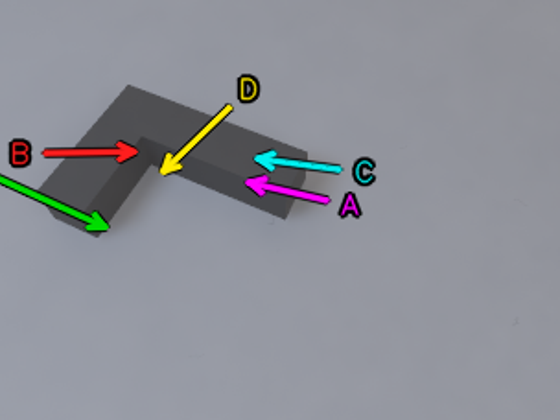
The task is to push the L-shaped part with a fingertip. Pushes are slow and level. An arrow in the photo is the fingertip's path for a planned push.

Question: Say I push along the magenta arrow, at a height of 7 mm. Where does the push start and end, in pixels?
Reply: From (326, 200) to (249, 182)

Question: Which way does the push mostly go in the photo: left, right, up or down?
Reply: left

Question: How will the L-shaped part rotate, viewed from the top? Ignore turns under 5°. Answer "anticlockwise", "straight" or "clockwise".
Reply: straight
